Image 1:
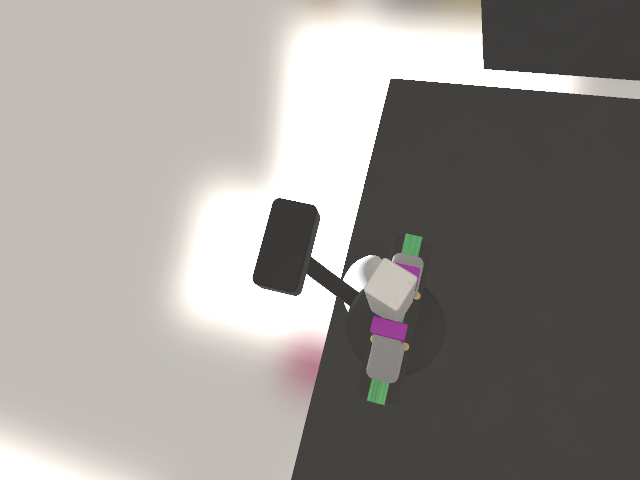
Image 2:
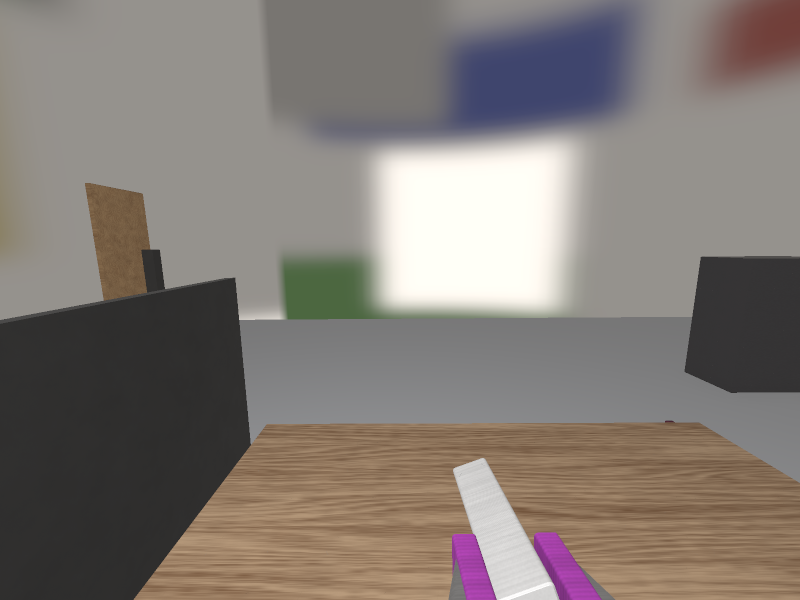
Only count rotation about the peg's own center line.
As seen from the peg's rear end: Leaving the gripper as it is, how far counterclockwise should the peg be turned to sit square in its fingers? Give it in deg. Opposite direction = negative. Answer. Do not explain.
-18.8
